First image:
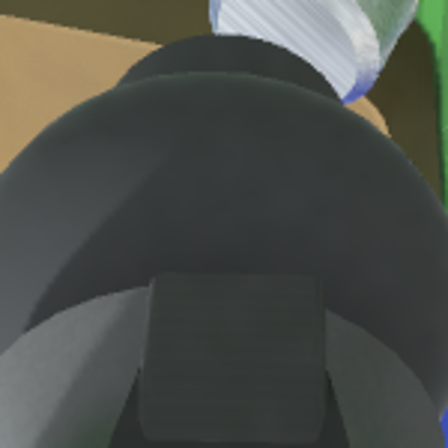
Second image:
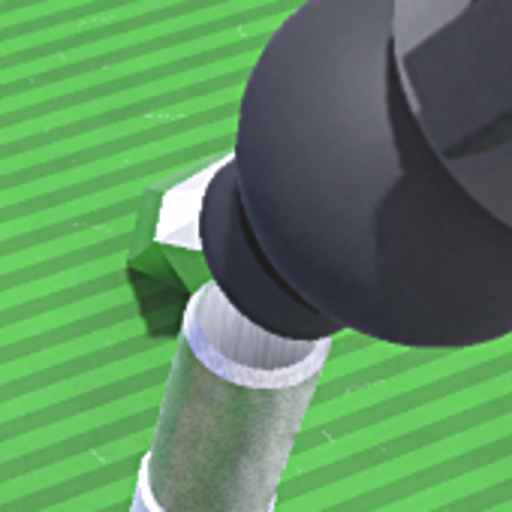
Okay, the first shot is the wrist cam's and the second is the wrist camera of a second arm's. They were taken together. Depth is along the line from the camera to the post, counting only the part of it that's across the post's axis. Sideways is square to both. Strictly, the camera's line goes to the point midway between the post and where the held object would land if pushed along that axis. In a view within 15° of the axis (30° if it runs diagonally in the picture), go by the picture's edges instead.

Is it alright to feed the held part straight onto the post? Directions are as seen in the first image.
Not yet. Swing the held part's tail end 15 deg to the left and 23 deg further from the camera, pivoting on its leading end. Then push it straight on.
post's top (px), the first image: [286, 47]
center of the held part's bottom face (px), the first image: [226, 148]
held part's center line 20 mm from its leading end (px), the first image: [219, 258]
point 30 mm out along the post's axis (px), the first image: [177, 232]
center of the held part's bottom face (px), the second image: [283, 246]
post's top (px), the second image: [259, 321]
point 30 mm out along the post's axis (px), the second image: [302, 185]
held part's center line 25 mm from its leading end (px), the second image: [398, 173]
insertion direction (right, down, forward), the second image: [-0.02, 0.58, 0.82]
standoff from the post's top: 1.71 cm
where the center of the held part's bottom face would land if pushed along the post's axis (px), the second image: [259, 320]
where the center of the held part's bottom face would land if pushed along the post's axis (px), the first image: [286, 47]
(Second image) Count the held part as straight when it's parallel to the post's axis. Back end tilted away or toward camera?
toward
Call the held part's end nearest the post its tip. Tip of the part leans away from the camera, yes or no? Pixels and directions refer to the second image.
Yes
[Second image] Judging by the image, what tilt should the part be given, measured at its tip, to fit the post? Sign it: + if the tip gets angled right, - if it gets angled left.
26°
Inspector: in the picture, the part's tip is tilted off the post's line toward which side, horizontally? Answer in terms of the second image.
Left
